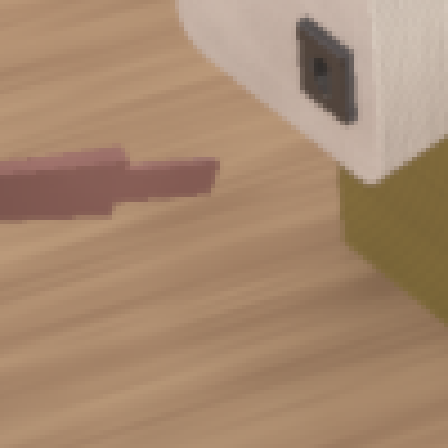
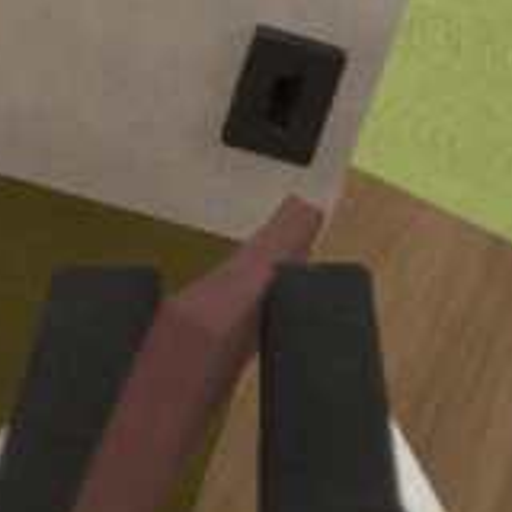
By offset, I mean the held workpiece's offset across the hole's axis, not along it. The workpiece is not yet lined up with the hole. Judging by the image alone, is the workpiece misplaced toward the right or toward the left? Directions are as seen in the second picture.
Toward the right

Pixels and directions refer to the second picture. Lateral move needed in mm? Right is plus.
-1.6 mm

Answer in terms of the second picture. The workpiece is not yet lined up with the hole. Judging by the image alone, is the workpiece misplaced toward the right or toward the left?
Toward the right

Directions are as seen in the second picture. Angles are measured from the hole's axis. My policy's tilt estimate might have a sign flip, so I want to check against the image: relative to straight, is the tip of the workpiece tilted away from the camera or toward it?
The tip is tilted away from the camera.

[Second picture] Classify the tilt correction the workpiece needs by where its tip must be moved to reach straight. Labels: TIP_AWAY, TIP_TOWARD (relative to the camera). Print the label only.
TIP_TOWARD

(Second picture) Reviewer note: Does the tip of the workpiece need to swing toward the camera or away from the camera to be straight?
The tip needs to swing 25° toward the camera.

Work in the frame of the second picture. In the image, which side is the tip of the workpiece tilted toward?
Right

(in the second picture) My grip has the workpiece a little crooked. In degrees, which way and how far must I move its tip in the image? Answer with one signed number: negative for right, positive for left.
7°

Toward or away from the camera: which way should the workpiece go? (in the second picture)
Toward the camera
